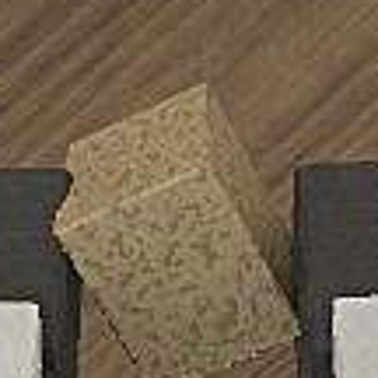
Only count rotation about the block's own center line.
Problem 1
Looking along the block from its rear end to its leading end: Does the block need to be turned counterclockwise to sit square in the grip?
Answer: No
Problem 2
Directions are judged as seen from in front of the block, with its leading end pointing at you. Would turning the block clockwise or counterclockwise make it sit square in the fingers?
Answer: Counterclockwise
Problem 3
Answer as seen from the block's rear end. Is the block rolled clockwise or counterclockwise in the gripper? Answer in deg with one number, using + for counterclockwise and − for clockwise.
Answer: +26.2
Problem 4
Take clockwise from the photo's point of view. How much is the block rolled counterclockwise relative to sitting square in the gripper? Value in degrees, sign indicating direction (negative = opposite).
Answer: +26.2
